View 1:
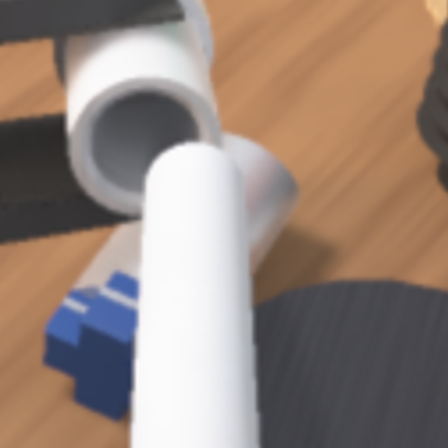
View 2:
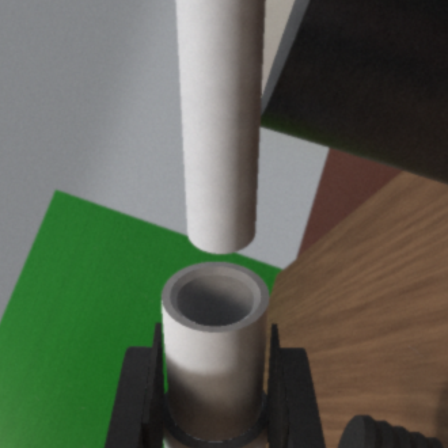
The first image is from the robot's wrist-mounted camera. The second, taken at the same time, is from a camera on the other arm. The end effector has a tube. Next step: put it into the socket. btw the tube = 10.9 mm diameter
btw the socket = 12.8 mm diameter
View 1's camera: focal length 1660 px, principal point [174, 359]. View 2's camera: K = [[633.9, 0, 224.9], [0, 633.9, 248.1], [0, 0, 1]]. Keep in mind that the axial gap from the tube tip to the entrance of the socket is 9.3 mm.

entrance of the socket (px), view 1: [146, 147]
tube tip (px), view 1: [195, 189]
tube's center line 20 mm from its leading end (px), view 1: [195, 281]
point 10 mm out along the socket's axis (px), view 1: [152, 188]
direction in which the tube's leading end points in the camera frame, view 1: [0.01, -0.55, 0.84]
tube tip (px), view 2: [221, 231]
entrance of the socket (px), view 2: [215, 294]
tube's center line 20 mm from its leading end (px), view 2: [221, 121]
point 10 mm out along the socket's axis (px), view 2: [215, 245]
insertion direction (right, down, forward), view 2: [-0.01, 0.80, 0.60]
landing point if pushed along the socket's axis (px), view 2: [221, 276]
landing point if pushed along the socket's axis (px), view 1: [188, 151]
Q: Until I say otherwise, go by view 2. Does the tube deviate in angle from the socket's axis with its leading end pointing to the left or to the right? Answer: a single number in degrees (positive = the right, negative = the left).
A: 0
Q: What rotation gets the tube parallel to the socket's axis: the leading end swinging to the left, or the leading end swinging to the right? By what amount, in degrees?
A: 0°
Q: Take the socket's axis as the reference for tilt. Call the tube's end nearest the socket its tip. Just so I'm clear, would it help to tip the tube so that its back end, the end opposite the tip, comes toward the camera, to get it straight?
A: No
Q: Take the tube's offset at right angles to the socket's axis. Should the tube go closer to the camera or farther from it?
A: Closer
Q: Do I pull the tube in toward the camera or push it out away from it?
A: Pull it in toward the camera, 5 mm.
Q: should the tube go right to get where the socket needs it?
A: no
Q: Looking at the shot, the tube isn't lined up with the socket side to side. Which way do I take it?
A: Left
